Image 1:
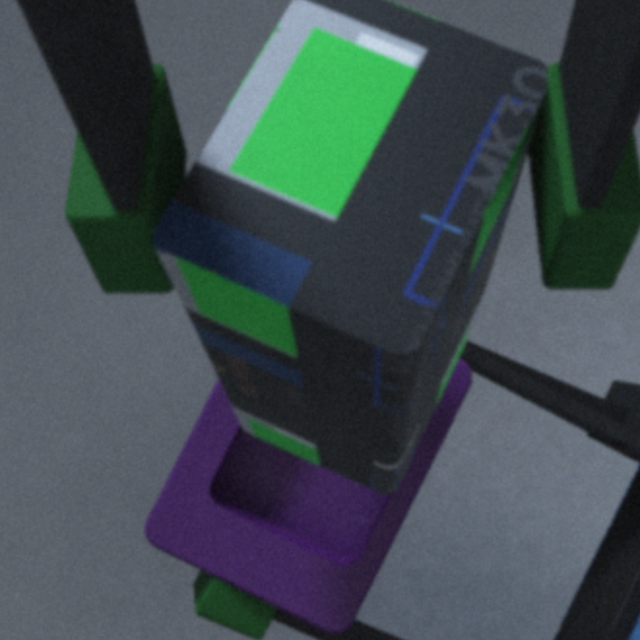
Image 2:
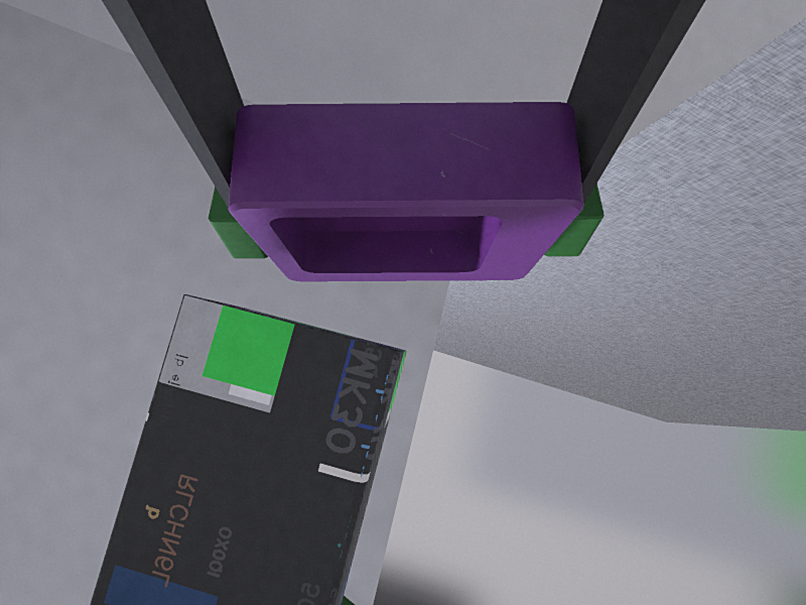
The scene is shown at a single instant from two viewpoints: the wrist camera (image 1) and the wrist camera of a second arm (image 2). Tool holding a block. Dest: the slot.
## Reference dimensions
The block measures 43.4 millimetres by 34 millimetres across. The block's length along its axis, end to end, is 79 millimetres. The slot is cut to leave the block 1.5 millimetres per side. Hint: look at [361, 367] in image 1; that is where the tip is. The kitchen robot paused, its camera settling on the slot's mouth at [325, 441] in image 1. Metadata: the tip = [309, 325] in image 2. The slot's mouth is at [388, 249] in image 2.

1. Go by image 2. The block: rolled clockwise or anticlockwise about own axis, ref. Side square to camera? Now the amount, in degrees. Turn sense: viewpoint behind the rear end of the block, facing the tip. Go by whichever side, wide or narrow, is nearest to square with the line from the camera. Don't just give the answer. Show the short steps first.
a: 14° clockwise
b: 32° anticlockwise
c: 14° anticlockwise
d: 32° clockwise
Across its tip, its midline runs from [217, 301] to [404, 350]
Square to the camera, that would run from [209, 299] to [402, 350]
So it's rolled about 14° anticlockwise
Answer: c
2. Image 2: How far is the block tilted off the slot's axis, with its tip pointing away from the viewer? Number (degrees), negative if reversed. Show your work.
If it were straight, the block would be seen about 80° from end-on
It's seen about 91° from end-on
Its rear end leans 91 - 80 = 11° away from the viewer, so its tip points toward the viewer
Answer: -11
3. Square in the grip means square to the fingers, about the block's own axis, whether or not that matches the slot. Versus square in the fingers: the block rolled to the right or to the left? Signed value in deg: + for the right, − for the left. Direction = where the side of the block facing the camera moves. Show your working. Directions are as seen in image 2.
Across its tip, its midline runs from [217, 301] to [404, 350]
Square in the fingers, that would run from [243, 307] to [391, 348]
So it's rolled about 26° to the right
Answer: +26
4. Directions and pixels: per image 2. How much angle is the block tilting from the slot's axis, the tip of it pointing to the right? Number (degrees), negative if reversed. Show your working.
Tip at [309, 325]
50 mm back along its center line: [246, 553]
If it were straight, that would be at [299, 575]
The difference has a component of 59.9 px to the left
At about 5.01 px/mm, that's 59.9 / 5.01 = 12.0 mm
Its rear end leans asin(12.0 / 50) = 14° that way, so its tip points to the right
Answer: +14
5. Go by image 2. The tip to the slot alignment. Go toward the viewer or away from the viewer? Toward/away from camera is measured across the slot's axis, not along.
Toward
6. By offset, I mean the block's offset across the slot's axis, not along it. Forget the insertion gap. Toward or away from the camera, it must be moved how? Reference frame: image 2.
Toward the camera
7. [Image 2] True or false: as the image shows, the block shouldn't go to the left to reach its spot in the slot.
True
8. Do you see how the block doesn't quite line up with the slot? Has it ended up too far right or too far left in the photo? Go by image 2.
It's ended up too far left.
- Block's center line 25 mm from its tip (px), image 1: [360, 321]
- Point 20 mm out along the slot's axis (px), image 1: [322, 445]
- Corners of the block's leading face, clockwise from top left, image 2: [178, 292], [246, 308], [407, 350], [400, 351]
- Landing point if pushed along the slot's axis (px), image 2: [312, 250]
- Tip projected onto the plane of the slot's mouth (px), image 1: [360, 370]
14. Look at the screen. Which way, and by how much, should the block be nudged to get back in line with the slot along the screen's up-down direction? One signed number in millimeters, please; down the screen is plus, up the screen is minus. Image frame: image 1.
+15.6 mm
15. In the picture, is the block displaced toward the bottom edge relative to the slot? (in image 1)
No
